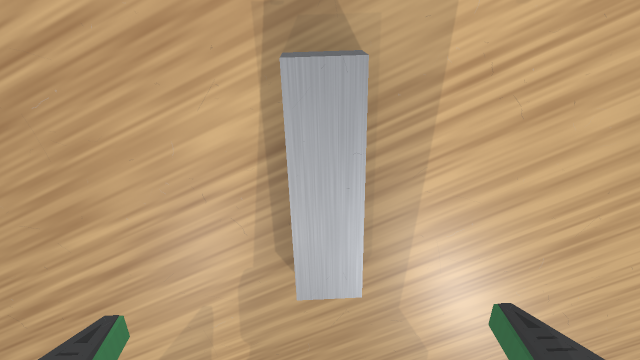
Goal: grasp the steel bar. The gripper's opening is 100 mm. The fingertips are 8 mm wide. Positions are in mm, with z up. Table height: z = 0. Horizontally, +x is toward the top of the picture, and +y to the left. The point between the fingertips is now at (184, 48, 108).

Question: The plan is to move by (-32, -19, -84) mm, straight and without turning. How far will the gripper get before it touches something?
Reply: All the way

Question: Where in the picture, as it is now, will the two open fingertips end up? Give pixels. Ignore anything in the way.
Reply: (249, 242) and (439, 237)

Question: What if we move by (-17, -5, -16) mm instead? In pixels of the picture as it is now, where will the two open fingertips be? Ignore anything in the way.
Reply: (176, 324) and (473, 315)

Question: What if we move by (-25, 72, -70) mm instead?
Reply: (48, 251) and (262, 246)
